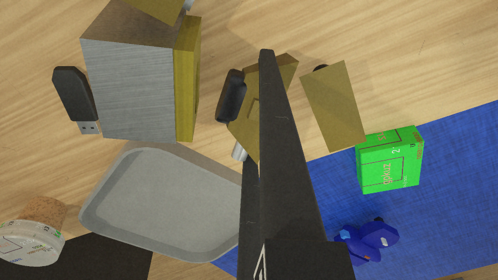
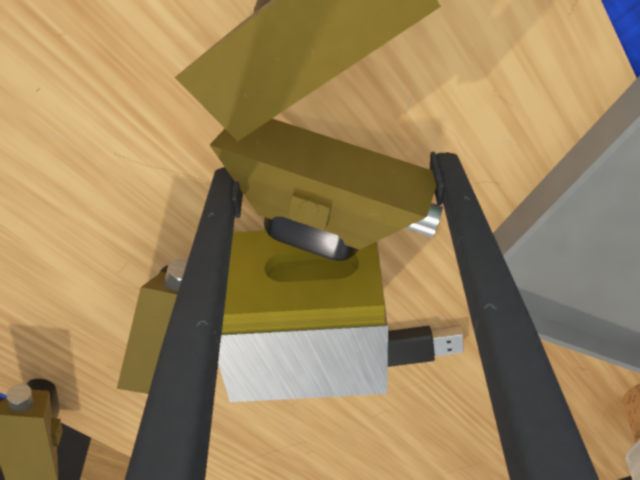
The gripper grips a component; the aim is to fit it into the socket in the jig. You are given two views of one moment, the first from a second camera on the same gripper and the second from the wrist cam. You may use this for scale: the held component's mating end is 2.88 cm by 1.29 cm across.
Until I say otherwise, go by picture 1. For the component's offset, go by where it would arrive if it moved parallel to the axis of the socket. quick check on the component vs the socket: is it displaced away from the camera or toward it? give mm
toward the camera, 1.5 mm
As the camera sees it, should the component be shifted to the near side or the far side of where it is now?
the far side
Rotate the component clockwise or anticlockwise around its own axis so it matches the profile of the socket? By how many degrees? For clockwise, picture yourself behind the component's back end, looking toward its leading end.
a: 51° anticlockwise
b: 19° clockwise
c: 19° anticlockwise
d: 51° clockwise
c
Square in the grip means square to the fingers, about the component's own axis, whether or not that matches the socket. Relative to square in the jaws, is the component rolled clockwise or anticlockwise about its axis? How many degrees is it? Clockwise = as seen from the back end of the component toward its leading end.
18° clockwise
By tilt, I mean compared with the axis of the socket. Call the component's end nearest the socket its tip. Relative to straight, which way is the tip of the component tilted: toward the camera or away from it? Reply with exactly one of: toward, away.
toward
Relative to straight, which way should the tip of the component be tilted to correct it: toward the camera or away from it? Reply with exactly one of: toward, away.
away
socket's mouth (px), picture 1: (196, 88)
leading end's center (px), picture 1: (222, 94)
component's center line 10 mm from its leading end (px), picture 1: (241, 100)
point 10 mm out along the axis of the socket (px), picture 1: (216, 90)
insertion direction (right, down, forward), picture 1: [-0.99, -0.08, -0.10]
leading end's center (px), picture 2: (310, 237)
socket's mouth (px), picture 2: (311, 264)
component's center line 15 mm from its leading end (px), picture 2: (319, 197)
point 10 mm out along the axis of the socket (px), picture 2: (309, 241)
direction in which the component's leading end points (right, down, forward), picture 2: [-0.18, 0.75, 0.64]
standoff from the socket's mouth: 13.4 mm
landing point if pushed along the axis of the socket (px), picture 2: (313, 270)
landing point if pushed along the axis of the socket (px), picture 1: (196, 92)
